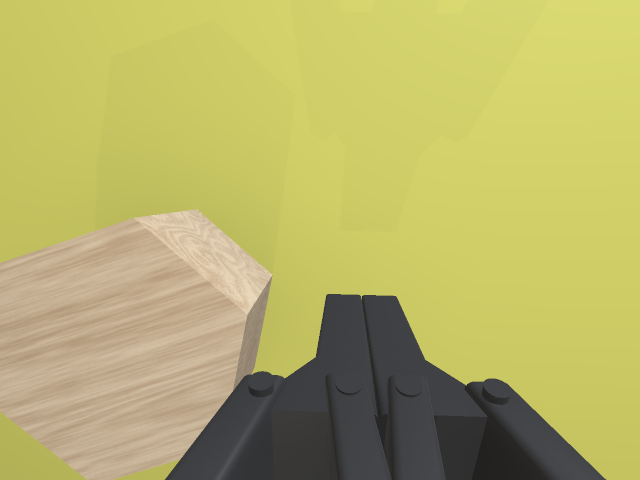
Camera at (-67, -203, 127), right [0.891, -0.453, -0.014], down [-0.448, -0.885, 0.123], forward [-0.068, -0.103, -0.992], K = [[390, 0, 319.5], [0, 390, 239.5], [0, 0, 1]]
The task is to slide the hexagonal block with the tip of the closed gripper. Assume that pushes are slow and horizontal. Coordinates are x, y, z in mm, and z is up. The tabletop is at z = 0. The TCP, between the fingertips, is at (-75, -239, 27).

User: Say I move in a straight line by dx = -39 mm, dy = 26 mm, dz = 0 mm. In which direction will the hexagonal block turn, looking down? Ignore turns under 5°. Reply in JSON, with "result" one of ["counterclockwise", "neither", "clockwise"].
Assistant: {"result": "counterclockwise"}
